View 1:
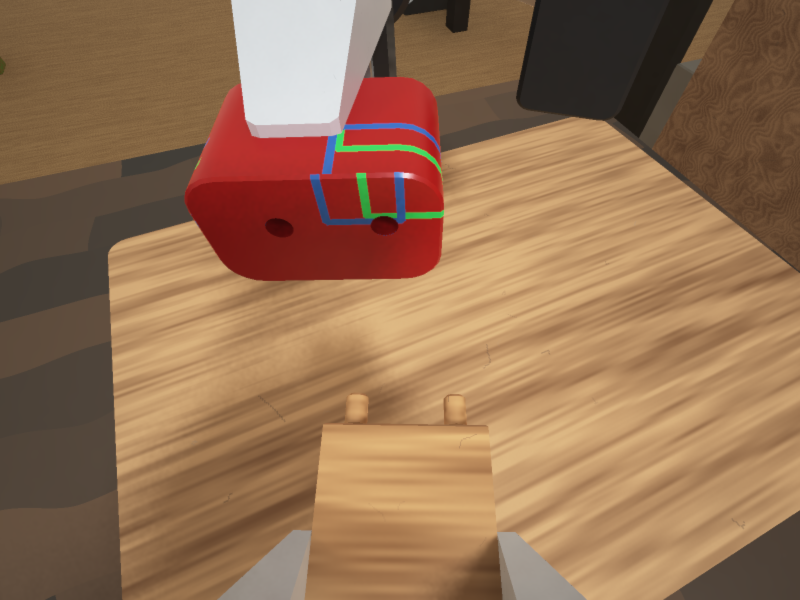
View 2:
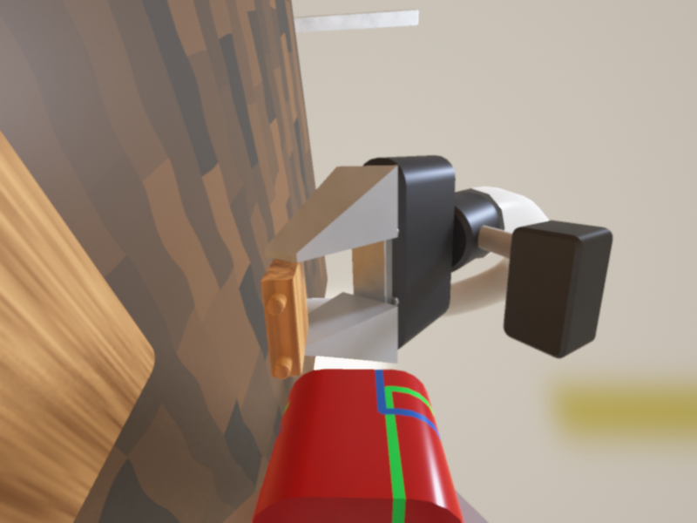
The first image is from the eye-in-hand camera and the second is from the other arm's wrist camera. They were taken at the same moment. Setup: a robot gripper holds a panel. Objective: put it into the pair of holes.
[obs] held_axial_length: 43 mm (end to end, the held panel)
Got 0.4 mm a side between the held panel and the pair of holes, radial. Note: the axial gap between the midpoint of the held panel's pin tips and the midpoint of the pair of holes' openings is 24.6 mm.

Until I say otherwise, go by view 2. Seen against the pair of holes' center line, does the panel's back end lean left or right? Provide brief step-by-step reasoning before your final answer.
Tip at (278, 341)
30 mm back along its center line: (290, 302)
If it were straight, that would be at (296, 301)
The difference has a component of 6.0 px left
At about 2.75 px/mm, that's 6.0 / 2.75 = 2.2 mm
Its back end leans asin(2.2 / 30) = 4° that way, so its tip points right
Final answer: left

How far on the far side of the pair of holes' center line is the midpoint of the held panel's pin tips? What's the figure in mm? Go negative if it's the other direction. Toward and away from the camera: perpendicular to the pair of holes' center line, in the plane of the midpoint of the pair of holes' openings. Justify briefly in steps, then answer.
View 2: tip at (278, 341), pair of holes at (370, 450)
View 1: tip at (406, 395), pair of holes at (331, 227)
Let g be the gap along the axis, d the offset away from view 2's camera, and s the offset to the right in view 2
s ≈ -27.7 mm
In view 2 it looks 27.7 mm out along the axis: 0.7 g - 0.7 d - 0.15 s = 27.7
In view 1 it looks 32.4 mm out along the axis: 0.74 g + 0.29 d - 0.61 s = 32.4
Solving: g = 24.5 mm, d = -9.1 mm
Final answer: -9.1

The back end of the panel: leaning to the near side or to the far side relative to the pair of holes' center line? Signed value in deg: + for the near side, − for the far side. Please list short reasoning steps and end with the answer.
Tip at (278, 341)
30 mm back along its center line: (290, 302)
If it were straight, that would be at (296, 301)
The difference has a component of 1.8 px to the far side
At about 2.53 px/mm, that's 1.8 / 2.53 = 0.7 mm
Its back end leans asin(0.7 / 30) = 1° that way, so its tip points to the near side
Final answer: -1

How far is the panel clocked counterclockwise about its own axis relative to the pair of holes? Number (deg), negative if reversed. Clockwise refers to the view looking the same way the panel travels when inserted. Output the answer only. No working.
-2

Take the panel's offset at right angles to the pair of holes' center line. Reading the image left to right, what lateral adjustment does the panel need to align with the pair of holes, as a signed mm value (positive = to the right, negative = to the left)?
+27.7 mm

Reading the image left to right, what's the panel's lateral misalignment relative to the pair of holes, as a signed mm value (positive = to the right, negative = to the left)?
-27.7 mm
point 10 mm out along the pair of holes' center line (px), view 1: (326, 267)
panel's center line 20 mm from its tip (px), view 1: (404, 499)
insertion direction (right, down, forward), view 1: [0.00, -0.84, 0.55]
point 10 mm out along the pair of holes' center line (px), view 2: (369, 419)
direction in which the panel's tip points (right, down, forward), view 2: [0.05, 0.28, -0.96]
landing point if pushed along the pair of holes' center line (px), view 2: (254, 397)
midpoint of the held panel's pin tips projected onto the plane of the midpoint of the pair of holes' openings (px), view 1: (406, 299)
